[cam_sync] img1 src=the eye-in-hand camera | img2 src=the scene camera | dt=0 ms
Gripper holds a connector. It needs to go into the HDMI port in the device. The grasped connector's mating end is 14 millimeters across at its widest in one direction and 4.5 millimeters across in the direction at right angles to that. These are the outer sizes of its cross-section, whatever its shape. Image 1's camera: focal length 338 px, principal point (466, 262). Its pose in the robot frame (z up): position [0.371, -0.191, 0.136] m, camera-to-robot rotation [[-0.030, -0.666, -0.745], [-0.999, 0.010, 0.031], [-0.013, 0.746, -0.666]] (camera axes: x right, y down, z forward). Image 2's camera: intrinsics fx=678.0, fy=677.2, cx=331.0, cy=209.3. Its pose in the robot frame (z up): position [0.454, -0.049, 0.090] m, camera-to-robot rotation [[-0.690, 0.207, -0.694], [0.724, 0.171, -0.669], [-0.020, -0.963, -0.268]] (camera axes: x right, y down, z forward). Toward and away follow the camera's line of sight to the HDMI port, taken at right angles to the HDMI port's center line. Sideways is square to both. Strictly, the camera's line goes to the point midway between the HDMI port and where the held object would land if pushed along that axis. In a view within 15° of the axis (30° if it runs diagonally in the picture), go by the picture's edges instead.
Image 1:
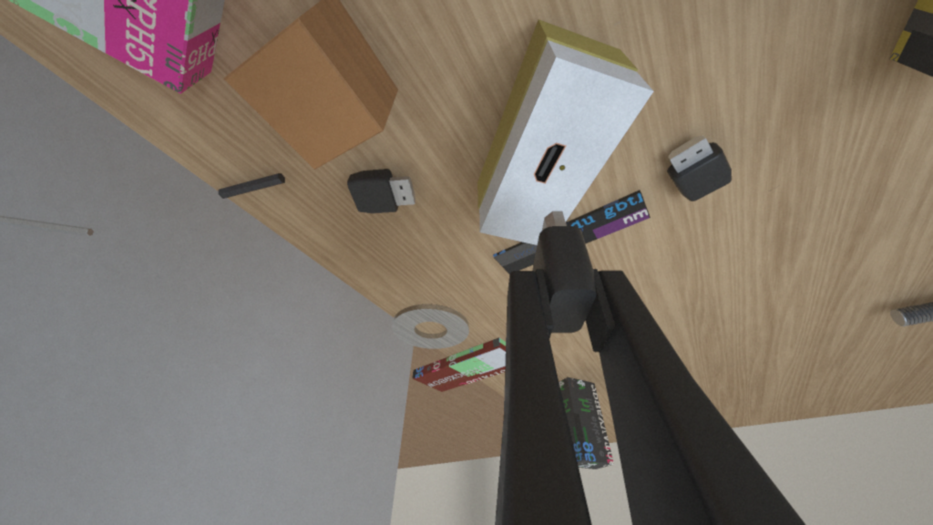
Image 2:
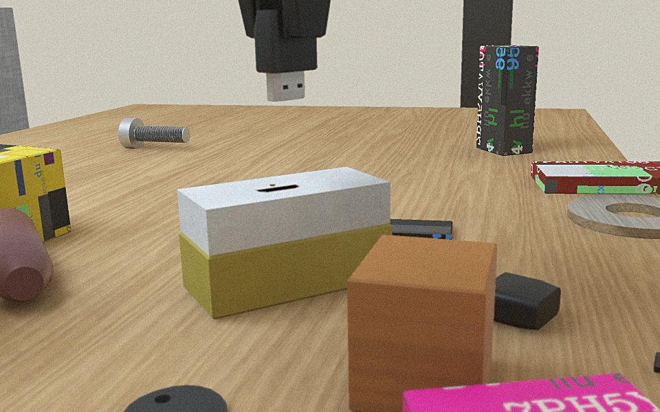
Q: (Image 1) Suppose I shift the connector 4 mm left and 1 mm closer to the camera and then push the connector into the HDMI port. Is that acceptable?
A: Not yet. That move goes the wrong way. Roll the connector 17.5° clockwise, as seen from its rear end. Move the connector 4 mm right and 1 mm closer to the camera. Then guide it straight in.

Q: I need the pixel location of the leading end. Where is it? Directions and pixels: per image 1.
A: (549, 229)

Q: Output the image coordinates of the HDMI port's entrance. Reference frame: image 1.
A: (547, 163)

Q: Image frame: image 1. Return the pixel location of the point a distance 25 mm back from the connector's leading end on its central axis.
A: (565, 303)

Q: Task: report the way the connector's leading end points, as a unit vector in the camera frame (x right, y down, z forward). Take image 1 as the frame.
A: [0.01, -0.75, 0.67]

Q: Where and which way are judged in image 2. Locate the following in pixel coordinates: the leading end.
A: (288, 99)

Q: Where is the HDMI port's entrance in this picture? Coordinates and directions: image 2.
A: (279, 188)

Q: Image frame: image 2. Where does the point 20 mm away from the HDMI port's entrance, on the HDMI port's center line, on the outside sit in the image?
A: (276, 129)

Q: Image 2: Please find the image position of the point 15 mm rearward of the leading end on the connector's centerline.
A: (286, 51)

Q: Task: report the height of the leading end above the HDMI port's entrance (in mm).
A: 30 mm

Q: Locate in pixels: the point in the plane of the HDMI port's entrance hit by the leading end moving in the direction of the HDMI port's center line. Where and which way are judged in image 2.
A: (291, 188)

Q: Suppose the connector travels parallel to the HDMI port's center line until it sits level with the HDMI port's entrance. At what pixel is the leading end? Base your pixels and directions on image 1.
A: (536, 170)

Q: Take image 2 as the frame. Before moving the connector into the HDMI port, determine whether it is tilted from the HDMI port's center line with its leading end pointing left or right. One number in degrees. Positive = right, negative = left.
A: 0.0

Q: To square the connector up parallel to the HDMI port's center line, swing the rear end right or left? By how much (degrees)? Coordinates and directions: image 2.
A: 0.0°
